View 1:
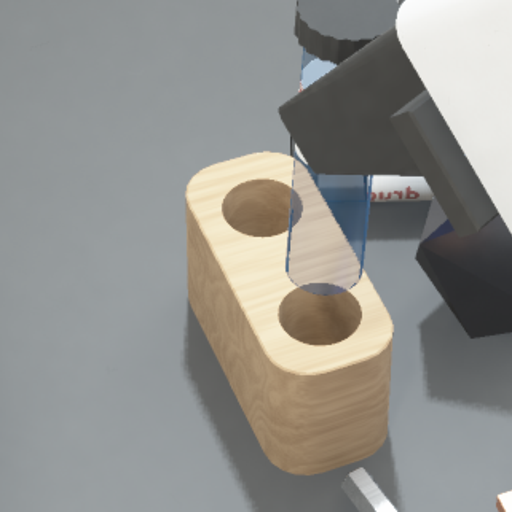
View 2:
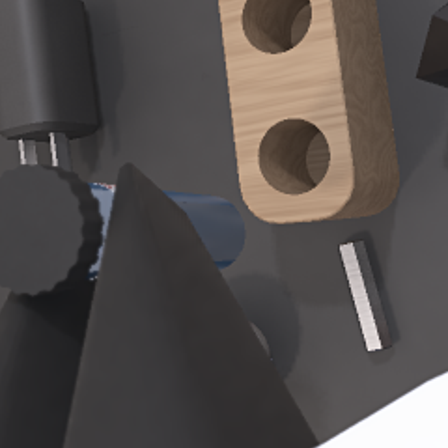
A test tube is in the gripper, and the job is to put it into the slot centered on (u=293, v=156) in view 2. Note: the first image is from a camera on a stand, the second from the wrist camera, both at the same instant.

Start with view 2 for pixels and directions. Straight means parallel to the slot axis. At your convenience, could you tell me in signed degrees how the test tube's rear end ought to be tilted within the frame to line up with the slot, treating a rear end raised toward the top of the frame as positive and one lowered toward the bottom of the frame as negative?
-3°
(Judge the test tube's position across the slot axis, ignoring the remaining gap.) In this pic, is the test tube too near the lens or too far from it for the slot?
Too far
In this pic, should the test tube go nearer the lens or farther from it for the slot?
Nearer
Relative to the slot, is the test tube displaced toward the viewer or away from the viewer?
Away from the viewer
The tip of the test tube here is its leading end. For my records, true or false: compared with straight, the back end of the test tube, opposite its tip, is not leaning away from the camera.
True
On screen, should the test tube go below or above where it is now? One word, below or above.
above
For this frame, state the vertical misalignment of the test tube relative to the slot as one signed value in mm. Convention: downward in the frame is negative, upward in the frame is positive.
-18.4 mm
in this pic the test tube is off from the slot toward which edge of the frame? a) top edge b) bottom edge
b
